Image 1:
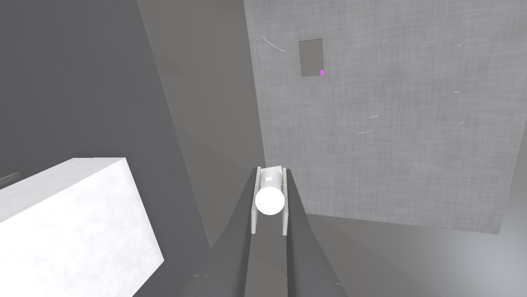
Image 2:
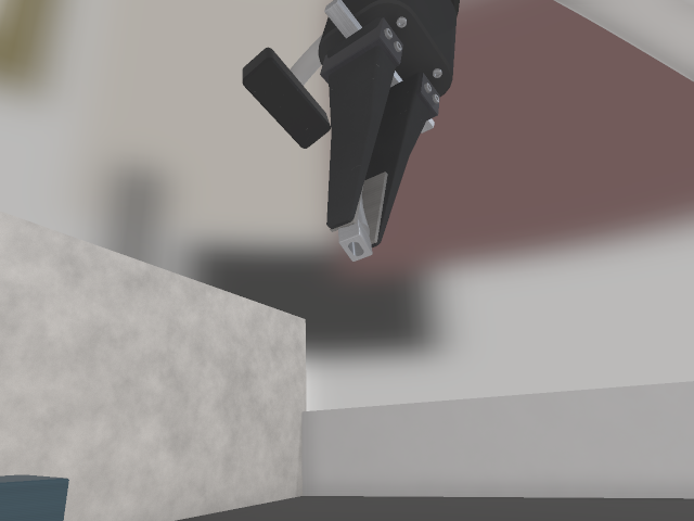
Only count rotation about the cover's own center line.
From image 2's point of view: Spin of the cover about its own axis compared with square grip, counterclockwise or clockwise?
clockwise
